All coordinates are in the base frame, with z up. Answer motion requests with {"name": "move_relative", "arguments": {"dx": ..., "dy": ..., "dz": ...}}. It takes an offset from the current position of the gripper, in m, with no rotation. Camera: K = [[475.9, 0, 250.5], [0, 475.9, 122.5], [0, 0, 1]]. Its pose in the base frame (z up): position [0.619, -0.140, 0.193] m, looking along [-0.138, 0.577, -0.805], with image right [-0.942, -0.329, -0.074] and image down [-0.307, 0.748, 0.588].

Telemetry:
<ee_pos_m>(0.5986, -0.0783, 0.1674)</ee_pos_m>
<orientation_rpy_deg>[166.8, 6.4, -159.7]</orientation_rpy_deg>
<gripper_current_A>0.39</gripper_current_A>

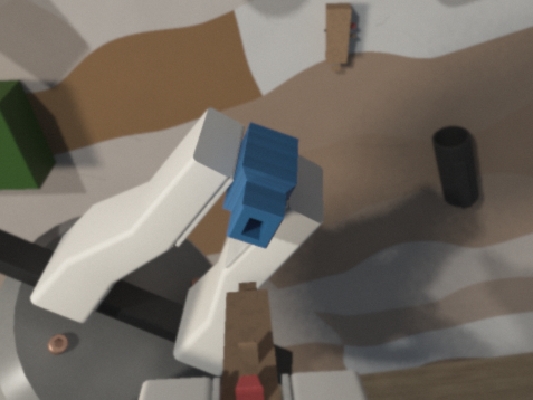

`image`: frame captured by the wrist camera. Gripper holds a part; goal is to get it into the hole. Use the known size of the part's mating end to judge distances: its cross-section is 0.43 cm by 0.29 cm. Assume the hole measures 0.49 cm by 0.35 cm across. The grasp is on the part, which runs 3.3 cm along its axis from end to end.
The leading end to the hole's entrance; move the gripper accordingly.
{"name": "move_relative", "arguments": {"dx": 0.0009, "dy": -0.0038, "dz": -0.0101}}
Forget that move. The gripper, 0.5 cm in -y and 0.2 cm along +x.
{"name": "move_relative", "arguments": {"dx": 0.0020, "dy": -0.0050, "dz": 0.0000}}
